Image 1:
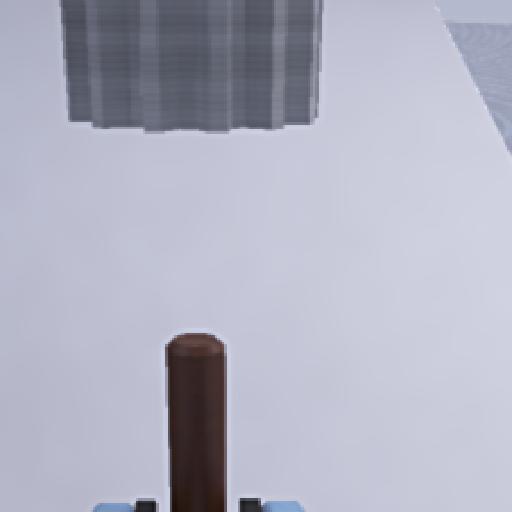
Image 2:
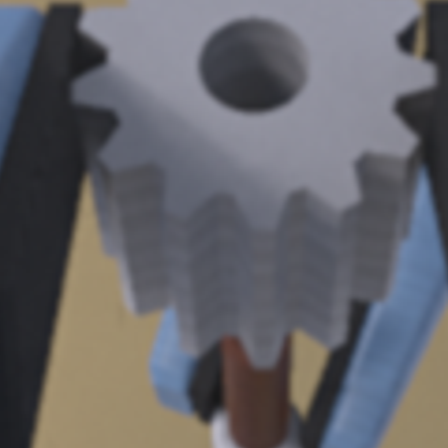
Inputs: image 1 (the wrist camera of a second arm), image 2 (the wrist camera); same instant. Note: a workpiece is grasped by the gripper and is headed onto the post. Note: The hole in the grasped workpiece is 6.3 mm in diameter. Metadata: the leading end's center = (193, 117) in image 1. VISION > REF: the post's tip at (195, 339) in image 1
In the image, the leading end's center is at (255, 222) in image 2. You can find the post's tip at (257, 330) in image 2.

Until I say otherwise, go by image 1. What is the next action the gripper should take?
It's lined up and straight, so slide it straight on.
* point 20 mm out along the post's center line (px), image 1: (192, 100)
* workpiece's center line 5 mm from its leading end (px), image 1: (192, 50)
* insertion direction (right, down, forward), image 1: [0.00, 0.89, 0.45]
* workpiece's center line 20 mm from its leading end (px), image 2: (254, 69)
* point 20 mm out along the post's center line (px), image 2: (256, 216)
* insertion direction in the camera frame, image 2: [-0.04, 0.49, 0.87]
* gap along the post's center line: 18.7 mm
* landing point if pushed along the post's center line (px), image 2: (257, 328)
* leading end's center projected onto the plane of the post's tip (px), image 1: (196, 339)

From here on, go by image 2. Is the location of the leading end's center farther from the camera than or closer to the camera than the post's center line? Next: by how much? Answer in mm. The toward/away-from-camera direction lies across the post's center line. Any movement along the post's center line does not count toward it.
farther, 0.2 mm
